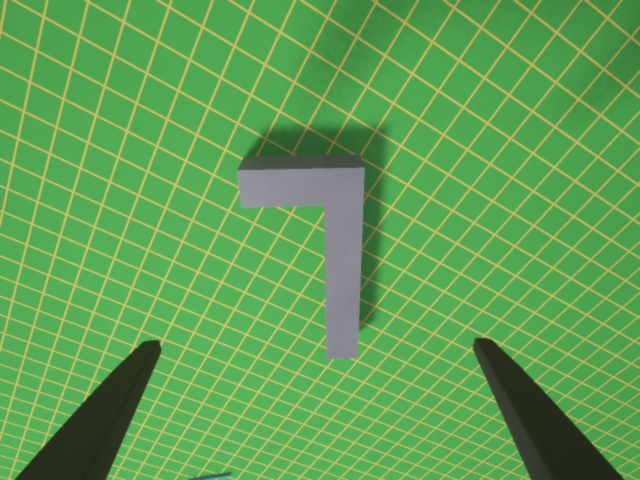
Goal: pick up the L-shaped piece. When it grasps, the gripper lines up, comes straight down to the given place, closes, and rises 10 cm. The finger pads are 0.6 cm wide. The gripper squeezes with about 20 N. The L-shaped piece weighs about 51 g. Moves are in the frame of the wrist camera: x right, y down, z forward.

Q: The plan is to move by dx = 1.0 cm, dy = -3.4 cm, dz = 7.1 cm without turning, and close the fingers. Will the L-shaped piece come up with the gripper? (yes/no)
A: yes
